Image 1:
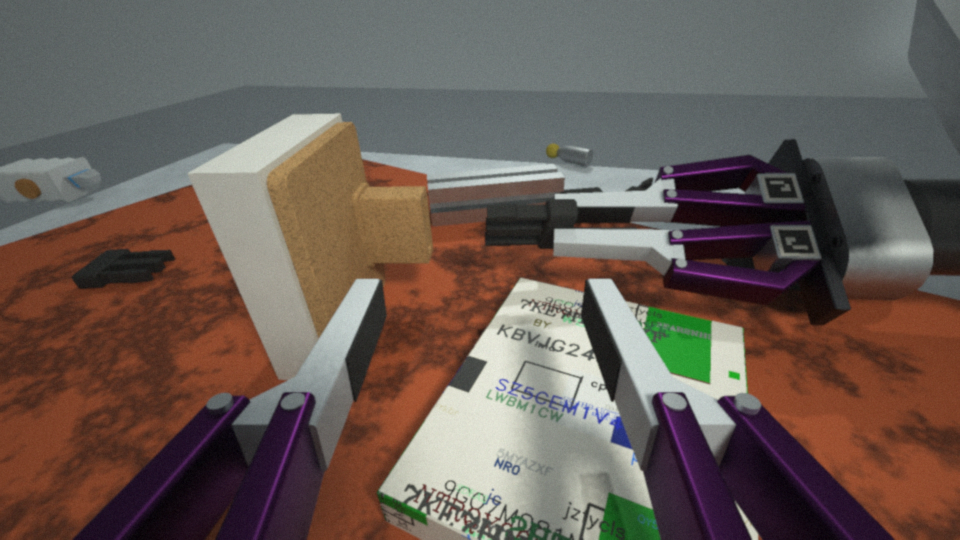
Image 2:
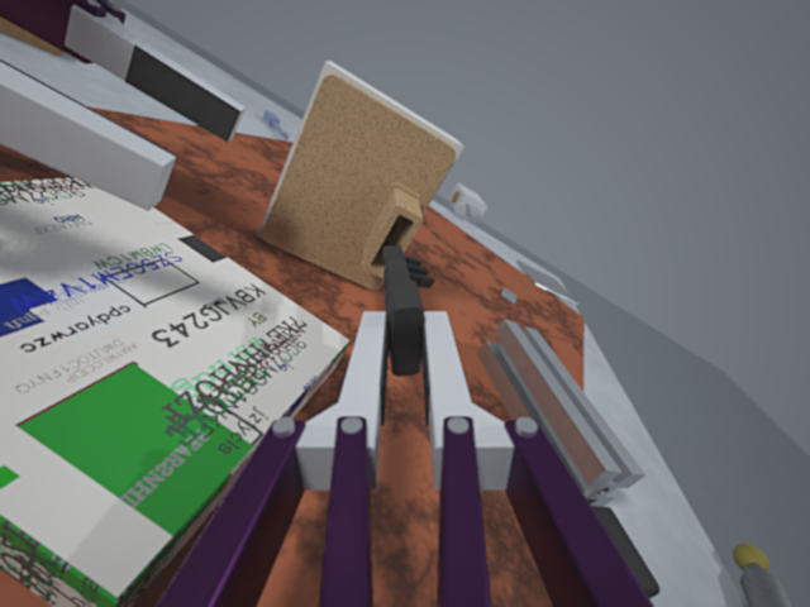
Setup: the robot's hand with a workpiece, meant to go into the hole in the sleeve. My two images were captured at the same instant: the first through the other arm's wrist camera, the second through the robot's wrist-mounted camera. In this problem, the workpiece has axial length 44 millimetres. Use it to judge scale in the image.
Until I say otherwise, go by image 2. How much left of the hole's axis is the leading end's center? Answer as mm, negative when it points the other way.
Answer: 0
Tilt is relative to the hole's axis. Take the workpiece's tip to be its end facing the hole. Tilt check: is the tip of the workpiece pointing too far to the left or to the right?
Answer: left
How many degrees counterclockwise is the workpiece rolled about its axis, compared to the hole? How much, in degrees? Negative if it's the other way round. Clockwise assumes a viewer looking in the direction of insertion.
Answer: 29.6
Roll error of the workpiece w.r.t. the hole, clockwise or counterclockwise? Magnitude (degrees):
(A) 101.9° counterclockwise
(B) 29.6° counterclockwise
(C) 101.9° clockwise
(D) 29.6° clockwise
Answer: B
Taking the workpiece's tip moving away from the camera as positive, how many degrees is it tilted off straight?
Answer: -6.7°
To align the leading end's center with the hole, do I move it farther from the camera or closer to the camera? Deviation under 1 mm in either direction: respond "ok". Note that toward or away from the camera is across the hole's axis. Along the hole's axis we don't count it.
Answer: ok
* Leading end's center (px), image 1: (486, 226)
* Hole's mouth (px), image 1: (427, 225)
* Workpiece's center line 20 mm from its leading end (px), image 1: (524, 225)
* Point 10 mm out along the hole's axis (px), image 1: (446, 225)
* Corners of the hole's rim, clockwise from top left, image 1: (425, 194), (431, 247), (429, 255), (422, 201)
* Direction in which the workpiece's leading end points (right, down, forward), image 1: [-1.00, 0.02, -0.07]
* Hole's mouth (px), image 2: (391, 244)
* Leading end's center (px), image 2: (392, 273)
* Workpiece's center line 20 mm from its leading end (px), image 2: (398, 302)
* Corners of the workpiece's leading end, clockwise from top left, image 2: (382, 246), (401, 245), (401, 297), (384, 299)
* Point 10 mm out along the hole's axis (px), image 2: (391, 252)
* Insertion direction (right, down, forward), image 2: [-0.05, -0.53, 0.85]
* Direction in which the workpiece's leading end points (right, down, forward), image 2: [-0.14, -0.62, 0.78]
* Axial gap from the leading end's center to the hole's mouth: 30 mm
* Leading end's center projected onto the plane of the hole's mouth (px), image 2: (391, 245)
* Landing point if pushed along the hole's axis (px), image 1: (427, 226)
